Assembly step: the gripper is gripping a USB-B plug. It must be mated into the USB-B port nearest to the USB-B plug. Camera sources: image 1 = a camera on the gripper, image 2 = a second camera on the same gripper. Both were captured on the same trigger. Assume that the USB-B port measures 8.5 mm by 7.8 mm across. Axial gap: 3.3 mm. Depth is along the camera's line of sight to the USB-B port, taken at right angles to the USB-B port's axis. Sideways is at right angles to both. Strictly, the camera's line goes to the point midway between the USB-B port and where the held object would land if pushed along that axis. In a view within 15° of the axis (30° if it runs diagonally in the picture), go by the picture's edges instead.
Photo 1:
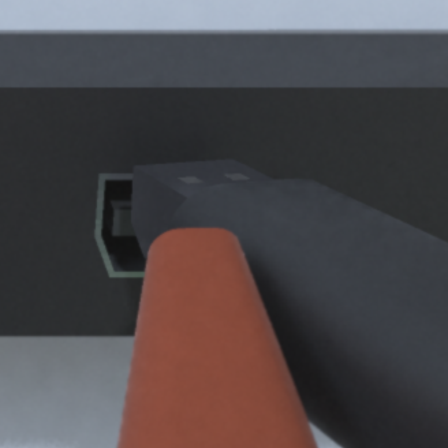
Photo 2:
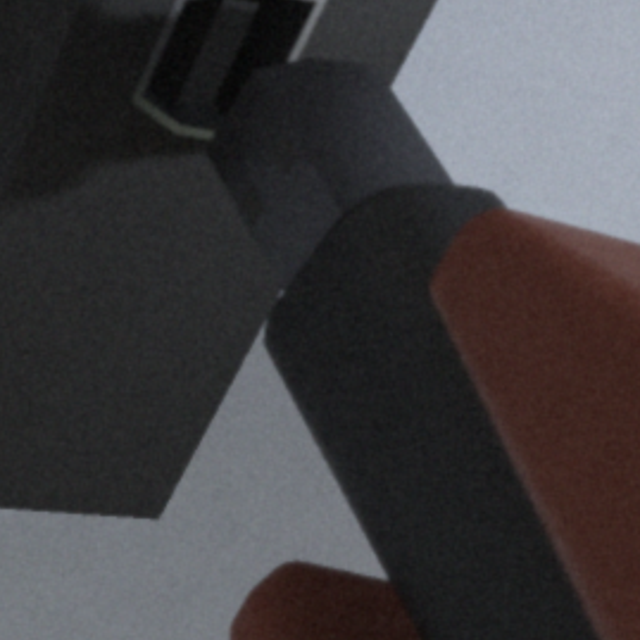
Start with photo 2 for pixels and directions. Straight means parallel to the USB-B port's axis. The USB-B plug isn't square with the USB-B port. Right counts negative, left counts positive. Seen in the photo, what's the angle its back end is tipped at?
7°

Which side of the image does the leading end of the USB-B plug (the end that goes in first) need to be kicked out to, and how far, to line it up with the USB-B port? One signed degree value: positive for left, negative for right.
7°

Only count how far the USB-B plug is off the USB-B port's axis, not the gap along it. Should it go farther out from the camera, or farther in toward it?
Farther in toward the camera, 2.8 mm.

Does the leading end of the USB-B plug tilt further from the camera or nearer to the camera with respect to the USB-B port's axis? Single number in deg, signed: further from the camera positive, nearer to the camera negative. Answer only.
-10

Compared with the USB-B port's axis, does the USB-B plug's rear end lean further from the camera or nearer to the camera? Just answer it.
Further

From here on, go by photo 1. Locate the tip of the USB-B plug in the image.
(179, 208)

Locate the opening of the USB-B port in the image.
(154, 226)

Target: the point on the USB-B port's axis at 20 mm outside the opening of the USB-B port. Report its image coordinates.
(212, 329)

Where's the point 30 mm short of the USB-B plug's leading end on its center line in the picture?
(392, 339)

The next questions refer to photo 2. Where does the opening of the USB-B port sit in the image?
(223, 59)

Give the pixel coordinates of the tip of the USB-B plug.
(281, 113)

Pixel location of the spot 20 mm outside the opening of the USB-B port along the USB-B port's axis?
(395, 262)

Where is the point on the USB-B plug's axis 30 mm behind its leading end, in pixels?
(549, 558)

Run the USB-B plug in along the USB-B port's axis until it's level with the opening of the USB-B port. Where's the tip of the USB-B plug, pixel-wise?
(256, 83)

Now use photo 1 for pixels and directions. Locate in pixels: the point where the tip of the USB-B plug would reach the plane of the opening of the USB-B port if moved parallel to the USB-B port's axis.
(170, 194)

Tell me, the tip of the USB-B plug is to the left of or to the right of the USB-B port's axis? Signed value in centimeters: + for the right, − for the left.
0.23

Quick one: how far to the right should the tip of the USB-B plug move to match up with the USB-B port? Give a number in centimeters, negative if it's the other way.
-0.23
